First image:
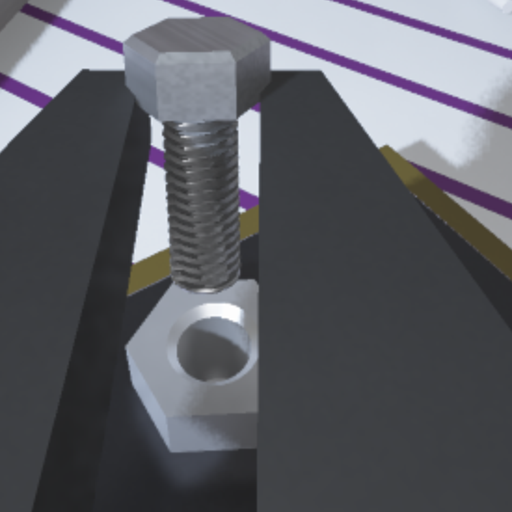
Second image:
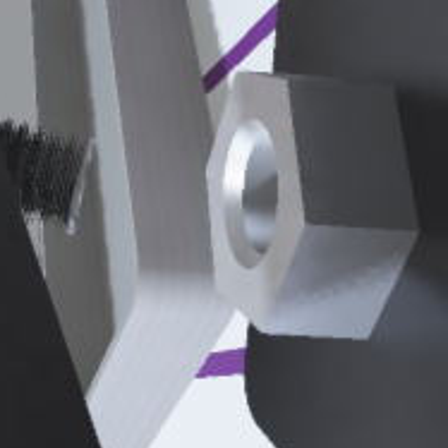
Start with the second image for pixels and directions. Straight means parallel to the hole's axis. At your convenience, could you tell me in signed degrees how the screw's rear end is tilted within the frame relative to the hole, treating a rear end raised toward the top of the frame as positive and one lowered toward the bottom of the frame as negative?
+10.0°
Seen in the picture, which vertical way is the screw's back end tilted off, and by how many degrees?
Up, 10.0°
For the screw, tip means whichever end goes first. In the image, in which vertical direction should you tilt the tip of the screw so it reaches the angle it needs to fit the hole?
Up
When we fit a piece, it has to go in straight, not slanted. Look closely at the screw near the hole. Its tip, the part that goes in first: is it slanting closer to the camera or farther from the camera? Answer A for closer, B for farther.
A
